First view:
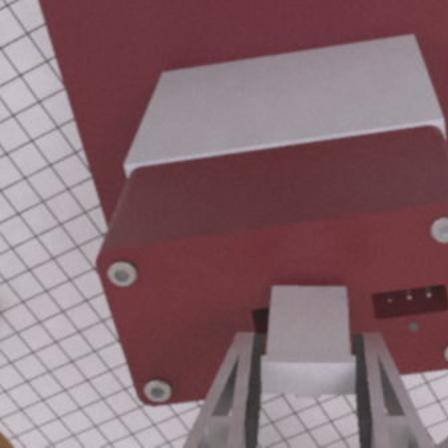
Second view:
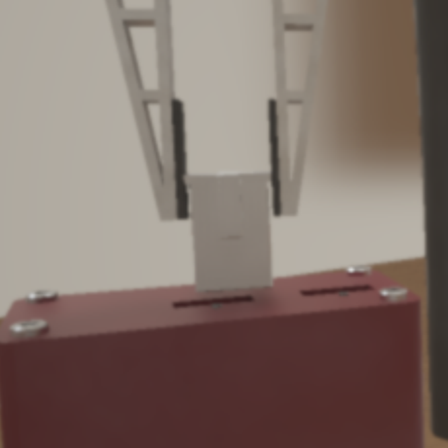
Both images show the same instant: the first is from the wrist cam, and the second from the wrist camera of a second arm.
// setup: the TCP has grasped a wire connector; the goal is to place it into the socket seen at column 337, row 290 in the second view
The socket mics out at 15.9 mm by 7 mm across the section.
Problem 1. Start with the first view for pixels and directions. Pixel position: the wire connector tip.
(309, 298)

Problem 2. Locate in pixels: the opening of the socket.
(410, 302)

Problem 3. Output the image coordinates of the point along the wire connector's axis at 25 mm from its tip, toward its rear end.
(308, 378)

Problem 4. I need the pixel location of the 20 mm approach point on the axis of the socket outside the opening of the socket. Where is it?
(421, 366)

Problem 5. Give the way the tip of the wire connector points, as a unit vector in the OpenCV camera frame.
[0.01, -0.39, 0.92]

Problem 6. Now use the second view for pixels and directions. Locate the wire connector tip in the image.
(235, 287)

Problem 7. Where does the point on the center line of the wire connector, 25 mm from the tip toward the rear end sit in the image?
(229, 173)

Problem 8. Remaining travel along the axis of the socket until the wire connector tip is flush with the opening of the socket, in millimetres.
2 mm

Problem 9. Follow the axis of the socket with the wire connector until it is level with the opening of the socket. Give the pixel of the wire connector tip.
(235, 294)

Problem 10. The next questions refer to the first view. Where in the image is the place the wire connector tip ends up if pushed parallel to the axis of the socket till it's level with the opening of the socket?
(309, 294)

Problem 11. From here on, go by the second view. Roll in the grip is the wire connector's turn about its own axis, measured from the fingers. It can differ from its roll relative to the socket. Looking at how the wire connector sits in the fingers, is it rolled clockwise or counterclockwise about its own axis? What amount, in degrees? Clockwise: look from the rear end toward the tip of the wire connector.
0.0°

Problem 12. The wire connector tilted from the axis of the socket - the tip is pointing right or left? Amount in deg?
right, 0.6°

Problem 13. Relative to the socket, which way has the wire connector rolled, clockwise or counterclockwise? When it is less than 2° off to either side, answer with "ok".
clockwise

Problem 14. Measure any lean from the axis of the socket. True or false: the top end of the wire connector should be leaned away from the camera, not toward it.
False

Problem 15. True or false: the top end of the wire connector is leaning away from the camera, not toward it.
True

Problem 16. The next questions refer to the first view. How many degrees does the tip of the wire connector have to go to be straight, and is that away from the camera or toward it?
2.1°, toward the camera

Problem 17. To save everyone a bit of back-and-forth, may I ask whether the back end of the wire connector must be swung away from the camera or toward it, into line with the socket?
Away
